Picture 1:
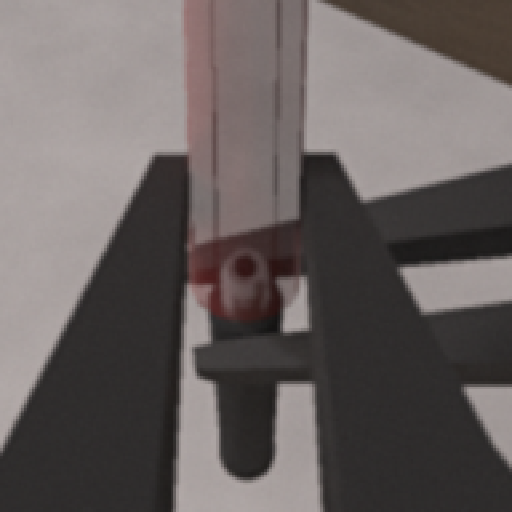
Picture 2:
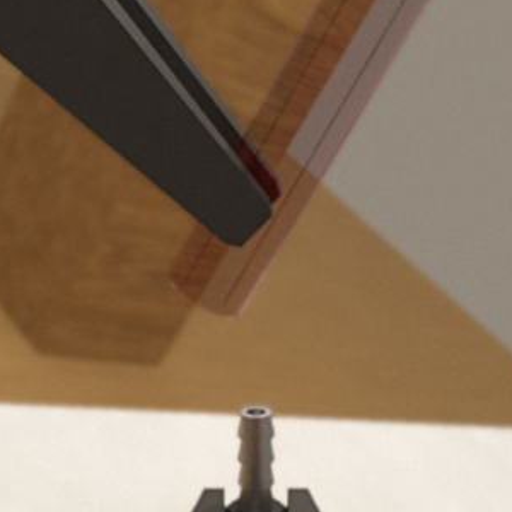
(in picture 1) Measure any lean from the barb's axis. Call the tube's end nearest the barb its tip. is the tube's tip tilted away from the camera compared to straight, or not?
no
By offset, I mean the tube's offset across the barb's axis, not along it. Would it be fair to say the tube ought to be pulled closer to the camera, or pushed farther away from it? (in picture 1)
pushed
